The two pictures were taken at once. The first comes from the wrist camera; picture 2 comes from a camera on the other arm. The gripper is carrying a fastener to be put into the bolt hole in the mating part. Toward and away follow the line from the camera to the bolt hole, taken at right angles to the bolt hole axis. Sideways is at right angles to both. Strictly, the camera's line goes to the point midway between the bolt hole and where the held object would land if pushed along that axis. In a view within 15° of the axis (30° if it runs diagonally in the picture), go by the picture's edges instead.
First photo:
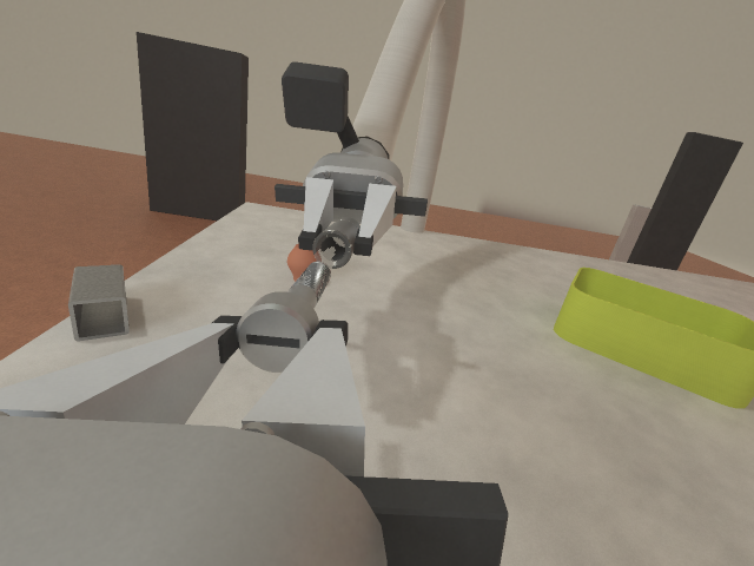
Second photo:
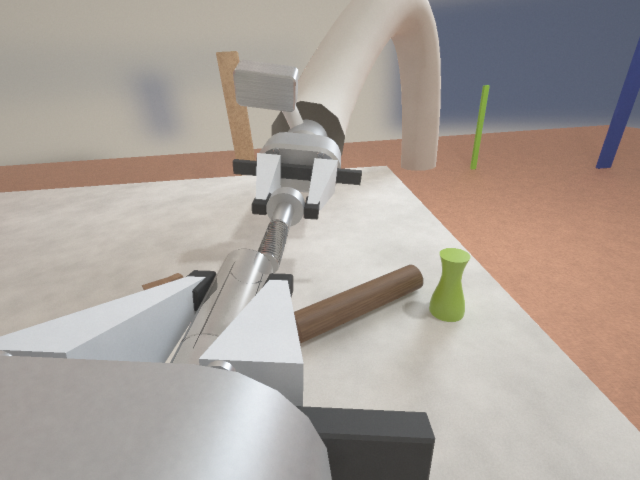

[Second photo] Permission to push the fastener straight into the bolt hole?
No. Tilt the fastener's back end 2 degrees to the near side, pivoting on its leading end. Shift the fastener 6.4 mm left and 6.9 mm to the near side. Then guide it straight in.

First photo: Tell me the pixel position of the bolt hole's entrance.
[332, 249]

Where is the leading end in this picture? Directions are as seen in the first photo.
[319, 273]

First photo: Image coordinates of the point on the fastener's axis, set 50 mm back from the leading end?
[289, 317]

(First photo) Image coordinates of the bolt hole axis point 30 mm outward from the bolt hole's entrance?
[320, 264]

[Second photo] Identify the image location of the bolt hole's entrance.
[248, 268]

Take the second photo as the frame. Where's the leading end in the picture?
[266, 264]

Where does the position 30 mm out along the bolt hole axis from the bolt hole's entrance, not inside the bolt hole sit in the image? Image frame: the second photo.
[264, 229]

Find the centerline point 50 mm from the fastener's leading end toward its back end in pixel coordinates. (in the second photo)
[283, 214]

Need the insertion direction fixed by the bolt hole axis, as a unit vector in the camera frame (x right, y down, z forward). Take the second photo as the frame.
[-0.04, 0.54, -0.84]

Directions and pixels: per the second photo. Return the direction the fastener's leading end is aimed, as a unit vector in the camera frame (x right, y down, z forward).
[-0.03, 0.51, -0.86]

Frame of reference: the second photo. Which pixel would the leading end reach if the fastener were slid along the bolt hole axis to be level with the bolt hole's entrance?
[259, 285]

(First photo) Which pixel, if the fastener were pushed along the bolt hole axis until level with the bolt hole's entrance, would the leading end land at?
[324, 266]

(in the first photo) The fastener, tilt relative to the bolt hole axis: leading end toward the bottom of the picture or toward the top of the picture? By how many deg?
up, 2 degrees

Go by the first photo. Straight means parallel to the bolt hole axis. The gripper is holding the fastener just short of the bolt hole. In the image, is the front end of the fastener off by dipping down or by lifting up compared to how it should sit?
up

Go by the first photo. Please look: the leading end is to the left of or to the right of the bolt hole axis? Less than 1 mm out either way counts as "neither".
left

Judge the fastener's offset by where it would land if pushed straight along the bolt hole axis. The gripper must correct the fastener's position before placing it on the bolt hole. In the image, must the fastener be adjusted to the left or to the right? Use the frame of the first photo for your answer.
To the right
